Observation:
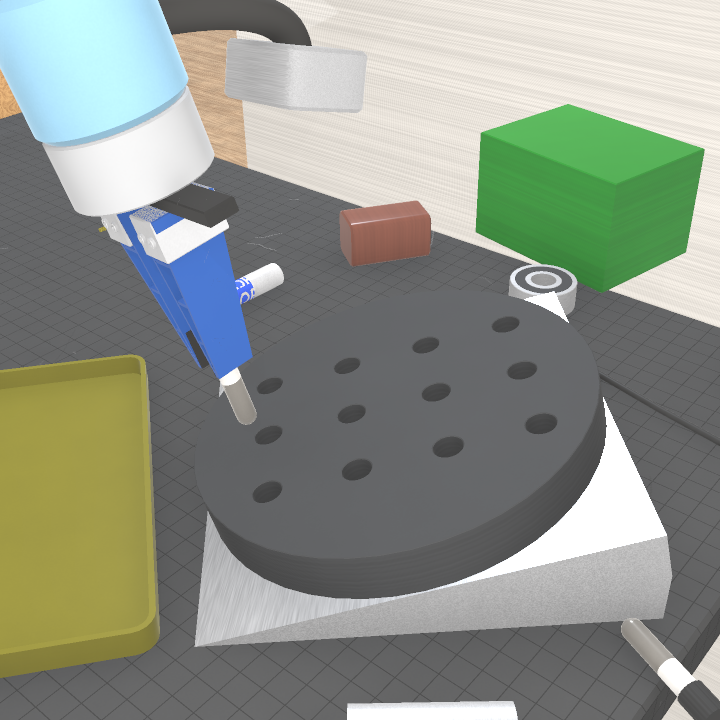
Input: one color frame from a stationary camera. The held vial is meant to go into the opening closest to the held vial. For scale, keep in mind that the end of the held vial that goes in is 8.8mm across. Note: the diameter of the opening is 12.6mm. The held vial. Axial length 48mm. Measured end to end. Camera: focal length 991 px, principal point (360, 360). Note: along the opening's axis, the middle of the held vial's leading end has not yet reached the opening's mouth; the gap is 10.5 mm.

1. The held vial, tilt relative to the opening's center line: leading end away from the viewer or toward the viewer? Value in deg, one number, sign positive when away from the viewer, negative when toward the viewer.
-1
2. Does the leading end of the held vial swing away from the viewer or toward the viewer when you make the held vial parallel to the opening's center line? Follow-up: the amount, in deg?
1 deg away
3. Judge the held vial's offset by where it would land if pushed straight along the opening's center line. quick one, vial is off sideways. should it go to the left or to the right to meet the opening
to the right
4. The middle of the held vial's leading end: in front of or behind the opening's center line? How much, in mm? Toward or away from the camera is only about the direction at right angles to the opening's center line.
1 mm in front
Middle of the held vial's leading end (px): (249, 422)
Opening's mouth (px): (268, 434)
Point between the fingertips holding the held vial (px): (225, 361)
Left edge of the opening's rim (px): (254, 440)
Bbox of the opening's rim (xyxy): [254, 425, 281, 444]
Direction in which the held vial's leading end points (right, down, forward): [0.28, 0.80, 0.53]
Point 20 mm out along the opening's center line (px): (253, 399)
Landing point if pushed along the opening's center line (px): (257, 440)
